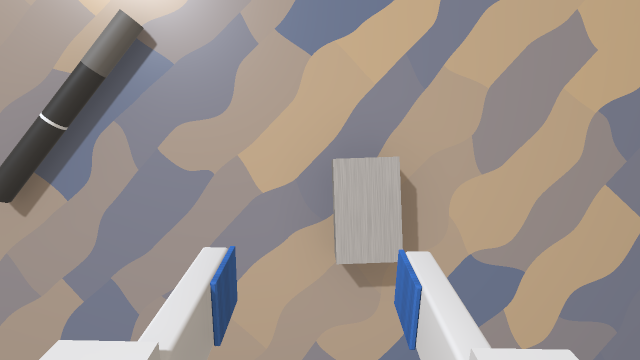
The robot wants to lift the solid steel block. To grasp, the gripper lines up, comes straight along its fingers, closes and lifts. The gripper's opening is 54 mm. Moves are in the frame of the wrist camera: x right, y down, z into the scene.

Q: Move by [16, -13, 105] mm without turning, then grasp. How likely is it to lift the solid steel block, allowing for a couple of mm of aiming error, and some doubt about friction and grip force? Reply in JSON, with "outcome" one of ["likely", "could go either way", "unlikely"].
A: {"outcome": "unlikely"}
